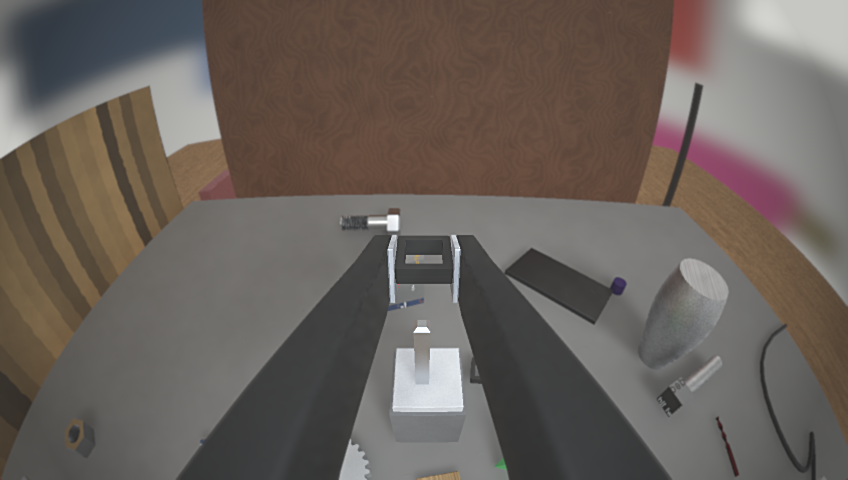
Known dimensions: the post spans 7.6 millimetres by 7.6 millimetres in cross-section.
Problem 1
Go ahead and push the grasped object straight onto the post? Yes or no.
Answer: Yes. It's lined up and straight, so push it straight on.
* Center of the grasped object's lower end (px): (423, 266)
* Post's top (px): (421, 323)
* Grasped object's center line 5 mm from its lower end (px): (424, 256)
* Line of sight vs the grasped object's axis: 50°
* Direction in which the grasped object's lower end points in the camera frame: [0.00, 0.82, 0.57]
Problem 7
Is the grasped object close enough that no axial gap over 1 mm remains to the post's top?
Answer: No
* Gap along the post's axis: 32.8 mm
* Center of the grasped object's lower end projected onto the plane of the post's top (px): (423, 321)
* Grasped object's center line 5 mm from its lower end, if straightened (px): (423, 256)
